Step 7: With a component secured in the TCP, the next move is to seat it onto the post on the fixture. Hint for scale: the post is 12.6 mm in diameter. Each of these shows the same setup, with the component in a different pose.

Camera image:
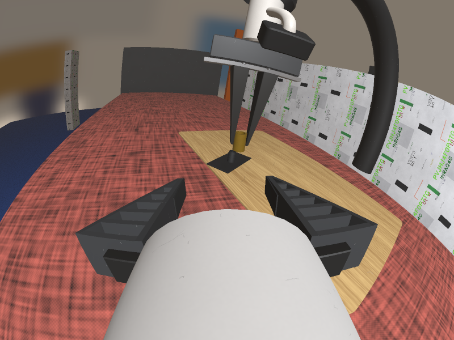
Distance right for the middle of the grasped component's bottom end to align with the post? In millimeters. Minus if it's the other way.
-8.2
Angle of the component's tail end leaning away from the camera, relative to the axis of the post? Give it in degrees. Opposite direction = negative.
-1
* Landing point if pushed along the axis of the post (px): (238, 151)
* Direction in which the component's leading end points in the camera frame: [-0.10, 0.86, 0.50]

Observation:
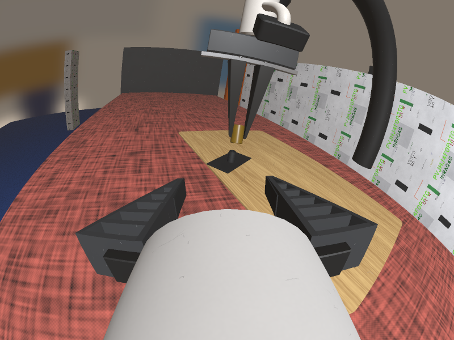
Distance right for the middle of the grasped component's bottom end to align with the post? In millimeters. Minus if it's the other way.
-3.1
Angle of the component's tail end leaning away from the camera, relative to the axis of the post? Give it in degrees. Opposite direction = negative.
+20
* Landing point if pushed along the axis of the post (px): (234, 150)
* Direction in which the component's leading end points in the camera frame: [-0.13, 0.98, 0.16]

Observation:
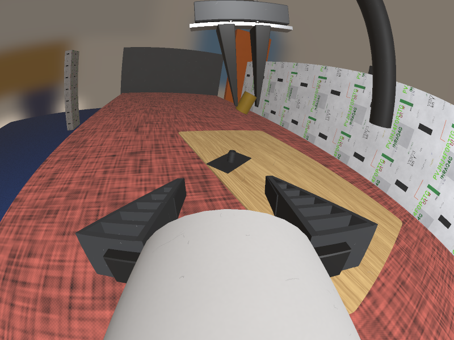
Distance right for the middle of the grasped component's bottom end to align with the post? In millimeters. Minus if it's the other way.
-1.8
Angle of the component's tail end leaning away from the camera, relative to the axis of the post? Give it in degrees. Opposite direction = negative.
0
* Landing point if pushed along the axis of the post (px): (233, 152)
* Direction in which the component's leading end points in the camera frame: [-0.45, 0.75, 0.47]

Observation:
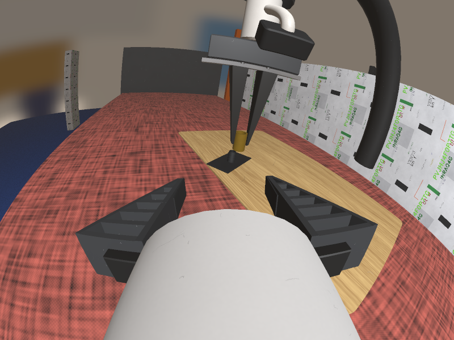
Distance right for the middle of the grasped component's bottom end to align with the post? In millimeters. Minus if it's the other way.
-7.8
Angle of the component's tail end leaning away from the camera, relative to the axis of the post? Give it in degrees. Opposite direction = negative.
-2
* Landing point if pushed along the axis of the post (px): (237, 151)
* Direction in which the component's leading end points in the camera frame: [-0.14, 0.84, 0.52]

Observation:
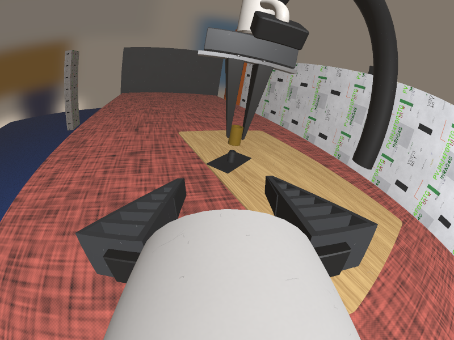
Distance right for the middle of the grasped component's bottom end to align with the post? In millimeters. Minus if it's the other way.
0.0
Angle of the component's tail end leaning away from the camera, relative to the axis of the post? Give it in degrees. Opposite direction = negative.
0
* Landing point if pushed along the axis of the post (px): (232, 151)
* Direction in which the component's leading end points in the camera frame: [-0.16, 0.86, 0.49]

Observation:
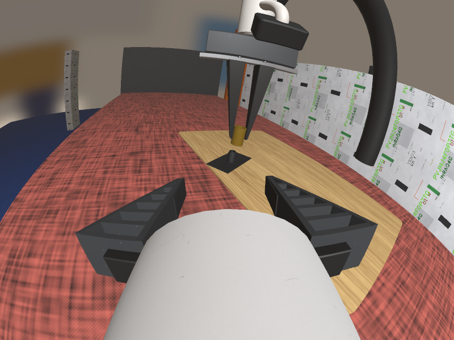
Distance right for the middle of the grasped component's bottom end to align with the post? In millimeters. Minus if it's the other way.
-3.8
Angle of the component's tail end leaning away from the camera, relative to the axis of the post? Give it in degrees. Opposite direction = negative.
0
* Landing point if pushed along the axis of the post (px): (235, 150)
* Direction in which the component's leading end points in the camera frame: [-0.19, 0.85, 0.49]

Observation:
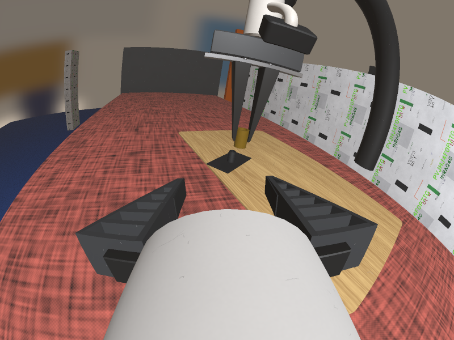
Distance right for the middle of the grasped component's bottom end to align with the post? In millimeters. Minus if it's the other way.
-9.0
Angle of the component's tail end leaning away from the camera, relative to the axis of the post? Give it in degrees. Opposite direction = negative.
0
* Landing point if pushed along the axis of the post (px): (238, 152)
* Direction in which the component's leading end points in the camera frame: [-0.16, 0.86, 0.49]
